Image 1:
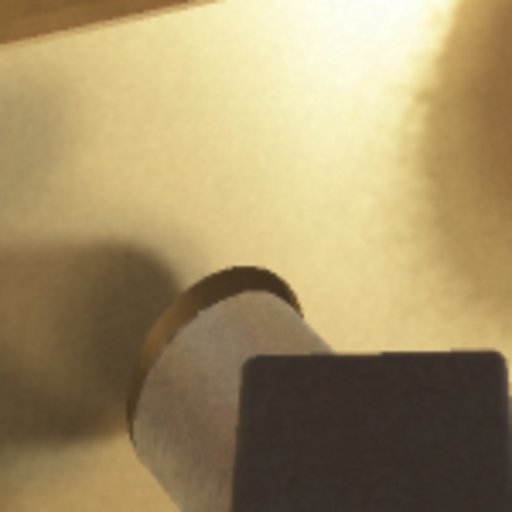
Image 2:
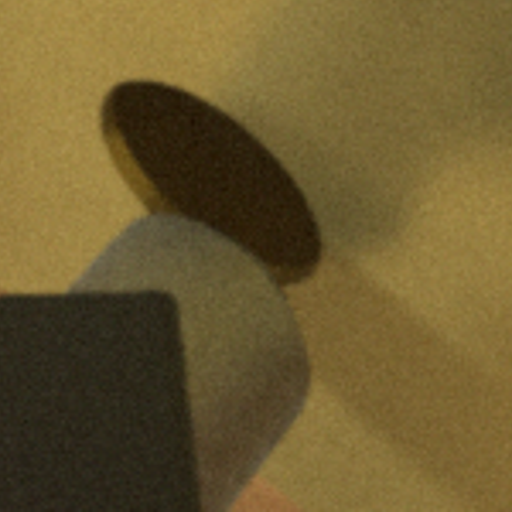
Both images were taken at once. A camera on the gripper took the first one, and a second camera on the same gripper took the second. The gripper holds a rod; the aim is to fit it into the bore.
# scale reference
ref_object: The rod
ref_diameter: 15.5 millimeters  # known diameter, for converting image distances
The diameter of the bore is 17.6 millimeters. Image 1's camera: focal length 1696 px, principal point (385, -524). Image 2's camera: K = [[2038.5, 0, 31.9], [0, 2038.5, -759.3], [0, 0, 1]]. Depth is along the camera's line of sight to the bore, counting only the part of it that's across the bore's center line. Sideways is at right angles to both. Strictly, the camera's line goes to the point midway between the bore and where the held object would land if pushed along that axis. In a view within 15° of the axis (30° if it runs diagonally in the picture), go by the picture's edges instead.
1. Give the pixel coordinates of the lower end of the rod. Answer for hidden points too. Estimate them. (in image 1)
(204, 369)

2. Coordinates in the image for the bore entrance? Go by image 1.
(219, 374)

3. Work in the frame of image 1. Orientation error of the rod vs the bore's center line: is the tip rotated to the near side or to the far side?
near side

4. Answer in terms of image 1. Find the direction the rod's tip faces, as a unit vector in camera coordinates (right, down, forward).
[-0.63, -0.23, 0.74]

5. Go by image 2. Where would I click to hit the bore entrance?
(207, 183)

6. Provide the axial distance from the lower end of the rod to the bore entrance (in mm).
4.5 mm

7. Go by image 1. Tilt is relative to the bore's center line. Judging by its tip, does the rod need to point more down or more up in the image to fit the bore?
down

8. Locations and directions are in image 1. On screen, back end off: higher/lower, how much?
Lower, 5.9°

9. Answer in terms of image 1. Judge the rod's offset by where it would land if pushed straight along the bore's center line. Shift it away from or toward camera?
Away

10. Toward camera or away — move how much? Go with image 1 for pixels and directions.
5.8 mm away from the camera.

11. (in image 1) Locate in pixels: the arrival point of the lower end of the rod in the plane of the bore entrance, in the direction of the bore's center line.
(175, 344)

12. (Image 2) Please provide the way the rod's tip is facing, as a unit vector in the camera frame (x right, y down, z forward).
[0.60, -0.25, 0.76]

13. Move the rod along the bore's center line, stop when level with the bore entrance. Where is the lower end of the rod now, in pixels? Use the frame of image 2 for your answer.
(256, 251)

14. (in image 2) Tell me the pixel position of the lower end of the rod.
(222, 303)
